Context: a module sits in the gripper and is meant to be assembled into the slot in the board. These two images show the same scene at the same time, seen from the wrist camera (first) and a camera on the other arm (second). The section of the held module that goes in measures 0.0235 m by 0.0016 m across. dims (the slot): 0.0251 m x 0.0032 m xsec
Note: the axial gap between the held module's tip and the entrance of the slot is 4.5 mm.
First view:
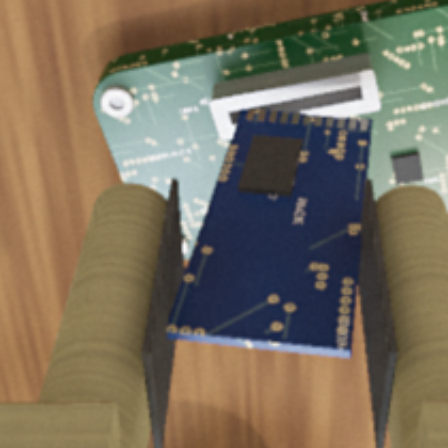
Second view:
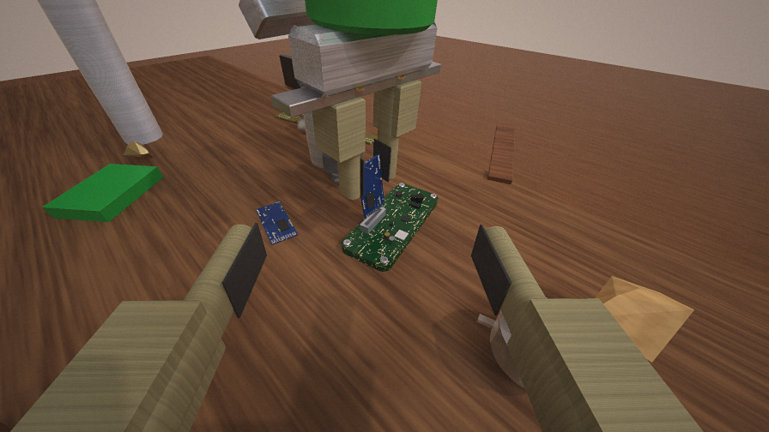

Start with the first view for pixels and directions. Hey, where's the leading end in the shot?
[306, 116]
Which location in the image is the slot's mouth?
[295, 105]
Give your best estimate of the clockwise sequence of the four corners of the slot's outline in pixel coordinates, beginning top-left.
[226, 111], [361, 85], [364, 100], [231, 126]
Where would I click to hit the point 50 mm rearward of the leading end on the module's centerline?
[262, 319]
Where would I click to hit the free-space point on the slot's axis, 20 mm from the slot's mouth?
[296, 167]
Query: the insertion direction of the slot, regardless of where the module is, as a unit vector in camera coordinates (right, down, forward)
[-0.02, -0.55, 0.83]
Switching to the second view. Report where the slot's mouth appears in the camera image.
[373, 216]
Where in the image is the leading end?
[374, 211]
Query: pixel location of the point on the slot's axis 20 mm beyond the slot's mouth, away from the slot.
[373, 198]
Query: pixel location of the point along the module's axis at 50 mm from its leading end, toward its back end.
[368, 165]
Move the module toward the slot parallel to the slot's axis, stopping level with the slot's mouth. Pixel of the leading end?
[374, 215]
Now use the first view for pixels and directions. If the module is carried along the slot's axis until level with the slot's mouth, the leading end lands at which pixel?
[306, 104]
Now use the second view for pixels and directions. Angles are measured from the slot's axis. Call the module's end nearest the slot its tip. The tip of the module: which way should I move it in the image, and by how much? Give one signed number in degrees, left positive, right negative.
5°
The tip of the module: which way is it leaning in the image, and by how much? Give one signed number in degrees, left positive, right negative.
-5°
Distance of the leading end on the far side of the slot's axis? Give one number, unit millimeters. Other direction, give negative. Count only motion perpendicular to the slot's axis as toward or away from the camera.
1.6
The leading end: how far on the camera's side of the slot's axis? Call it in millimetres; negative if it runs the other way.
-1.6
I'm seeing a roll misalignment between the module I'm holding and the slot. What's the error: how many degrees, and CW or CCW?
14° CW
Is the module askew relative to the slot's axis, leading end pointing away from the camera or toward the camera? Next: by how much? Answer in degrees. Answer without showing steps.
Away, 6°
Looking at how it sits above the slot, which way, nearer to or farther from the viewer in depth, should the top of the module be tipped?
Away from the viewer
